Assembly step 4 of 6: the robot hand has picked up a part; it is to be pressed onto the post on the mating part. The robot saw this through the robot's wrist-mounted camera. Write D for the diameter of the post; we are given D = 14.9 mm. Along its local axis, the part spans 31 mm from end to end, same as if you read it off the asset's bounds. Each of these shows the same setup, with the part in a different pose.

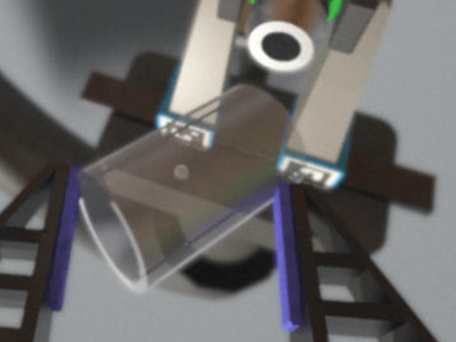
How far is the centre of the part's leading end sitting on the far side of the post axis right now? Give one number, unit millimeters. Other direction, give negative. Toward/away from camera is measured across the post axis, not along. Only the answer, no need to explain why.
5.3
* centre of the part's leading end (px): (264, 134)
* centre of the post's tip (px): (280, 47)
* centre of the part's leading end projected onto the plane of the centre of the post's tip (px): (280, 68)

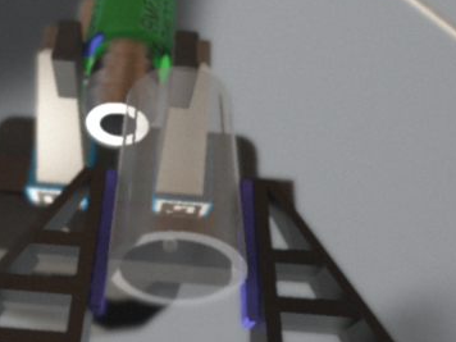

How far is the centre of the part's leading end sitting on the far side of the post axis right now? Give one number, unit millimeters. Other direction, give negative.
-8.8
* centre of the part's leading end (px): (178, 104)
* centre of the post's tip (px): (117, 124)
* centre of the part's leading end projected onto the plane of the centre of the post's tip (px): (179, 97)
